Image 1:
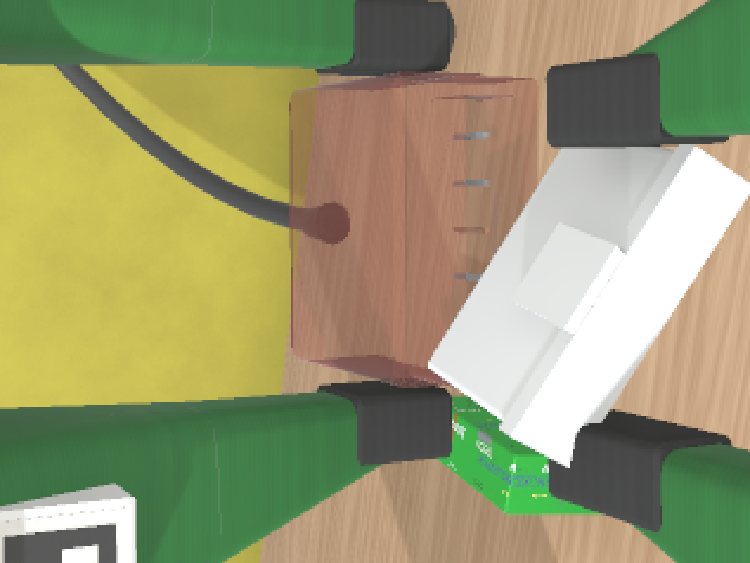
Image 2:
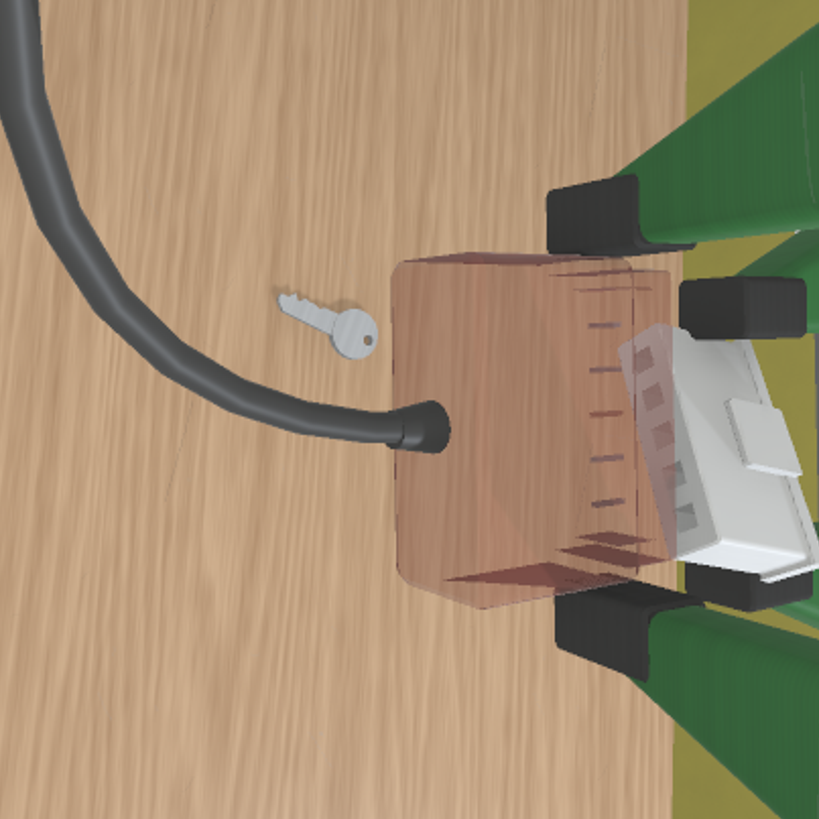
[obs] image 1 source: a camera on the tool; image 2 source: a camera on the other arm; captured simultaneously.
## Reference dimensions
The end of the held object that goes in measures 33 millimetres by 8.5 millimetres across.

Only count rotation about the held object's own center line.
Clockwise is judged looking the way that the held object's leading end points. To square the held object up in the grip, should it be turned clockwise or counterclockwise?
Counterclockwise
